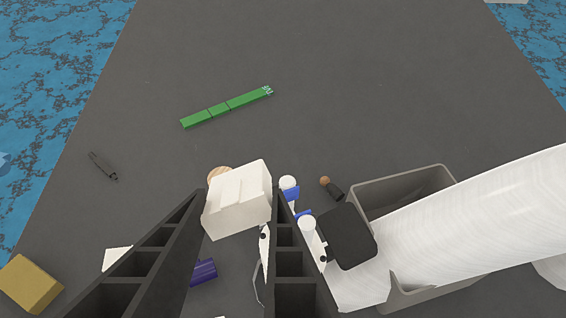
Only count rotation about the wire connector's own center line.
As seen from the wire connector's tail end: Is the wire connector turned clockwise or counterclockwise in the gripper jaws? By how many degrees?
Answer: 22.1 deg counterclockwise
